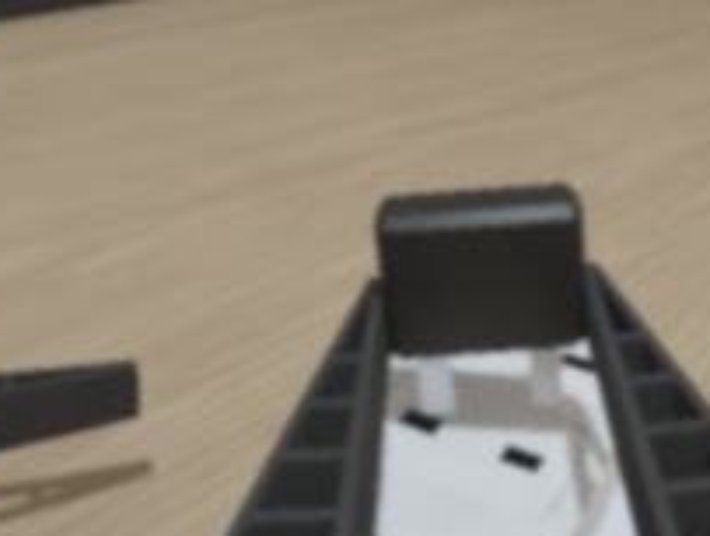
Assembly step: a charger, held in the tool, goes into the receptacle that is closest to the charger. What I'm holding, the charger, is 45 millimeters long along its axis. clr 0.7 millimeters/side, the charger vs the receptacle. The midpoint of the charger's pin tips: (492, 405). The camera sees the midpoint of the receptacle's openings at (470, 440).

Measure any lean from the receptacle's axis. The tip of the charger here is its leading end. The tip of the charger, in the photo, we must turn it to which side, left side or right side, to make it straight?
left
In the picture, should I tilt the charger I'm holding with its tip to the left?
Yes
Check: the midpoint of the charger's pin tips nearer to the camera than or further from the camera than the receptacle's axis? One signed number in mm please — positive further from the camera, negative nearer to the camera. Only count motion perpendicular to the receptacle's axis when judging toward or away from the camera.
7.7
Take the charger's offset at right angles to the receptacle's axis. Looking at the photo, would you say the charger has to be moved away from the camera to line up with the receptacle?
No
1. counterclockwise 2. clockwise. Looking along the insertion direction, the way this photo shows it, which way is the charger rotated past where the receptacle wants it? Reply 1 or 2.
1
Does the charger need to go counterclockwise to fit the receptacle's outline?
No
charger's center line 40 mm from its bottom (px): (479, 225)
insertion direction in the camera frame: [-0.14, 0.89, 0.44]
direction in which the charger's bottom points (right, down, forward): [0.05, 0.92, 0.40]
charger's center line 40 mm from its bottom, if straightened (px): (522, 231)
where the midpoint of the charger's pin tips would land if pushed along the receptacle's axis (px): (490, 419)
